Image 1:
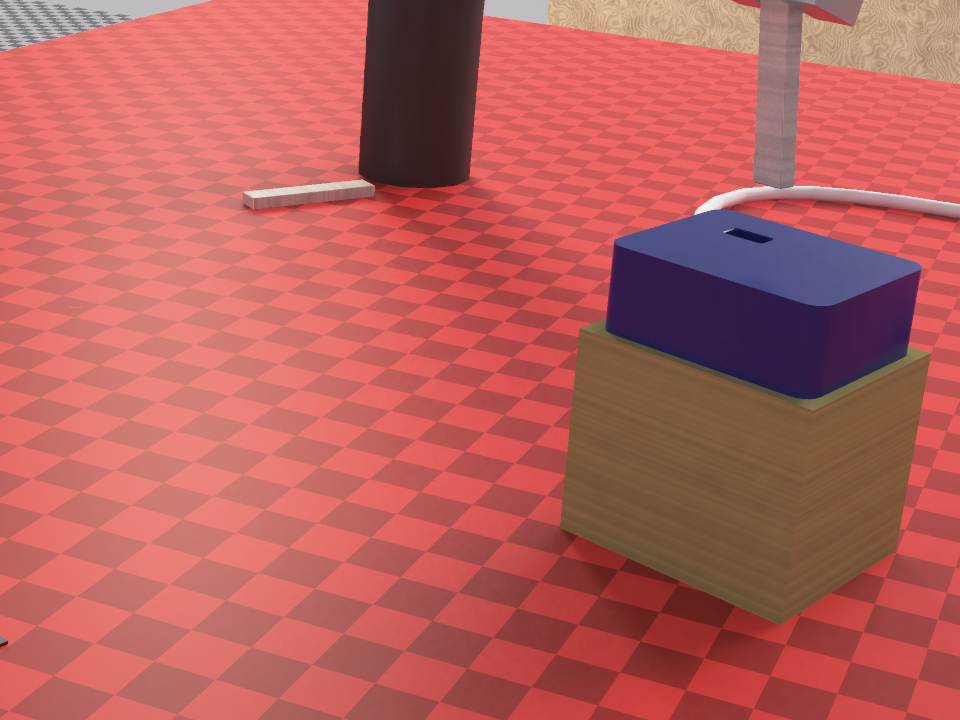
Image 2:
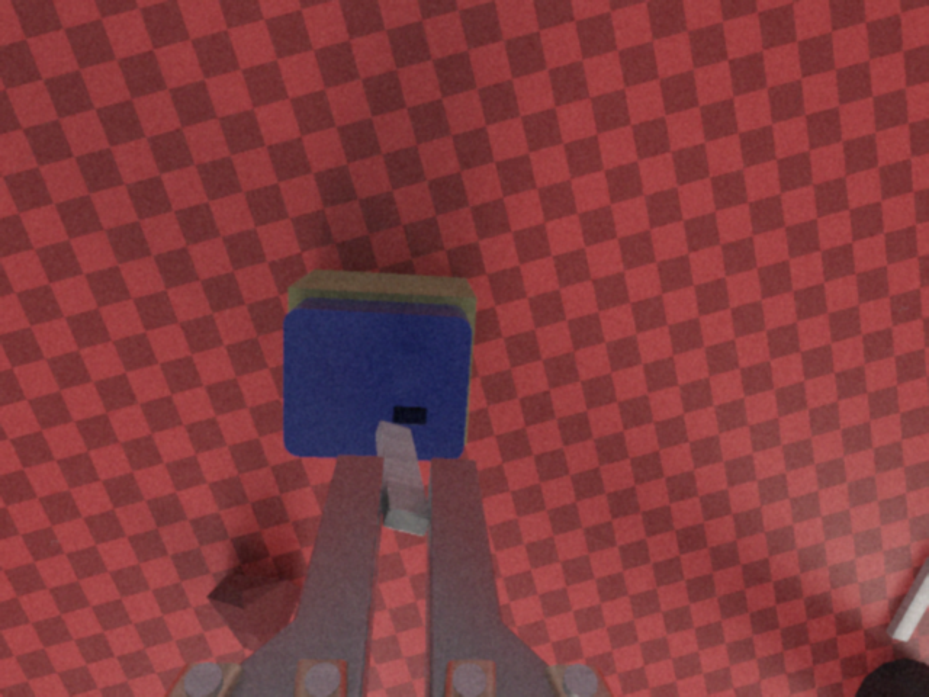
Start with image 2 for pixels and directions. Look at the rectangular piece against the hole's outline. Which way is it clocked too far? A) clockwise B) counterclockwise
A
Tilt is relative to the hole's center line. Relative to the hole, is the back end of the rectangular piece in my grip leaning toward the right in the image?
Yes
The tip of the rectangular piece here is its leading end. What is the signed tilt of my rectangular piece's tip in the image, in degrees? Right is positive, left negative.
-5.6°
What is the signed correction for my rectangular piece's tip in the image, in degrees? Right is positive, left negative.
5.6°
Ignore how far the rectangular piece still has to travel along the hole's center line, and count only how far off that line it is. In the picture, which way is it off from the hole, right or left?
left
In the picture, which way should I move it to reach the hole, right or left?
right
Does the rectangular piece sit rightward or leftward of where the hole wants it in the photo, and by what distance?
Leftward, 4.2 mm
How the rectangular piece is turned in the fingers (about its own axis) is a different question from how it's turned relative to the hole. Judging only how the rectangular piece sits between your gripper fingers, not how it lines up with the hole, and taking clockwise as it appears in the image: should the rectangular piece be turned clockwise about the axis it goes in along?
No
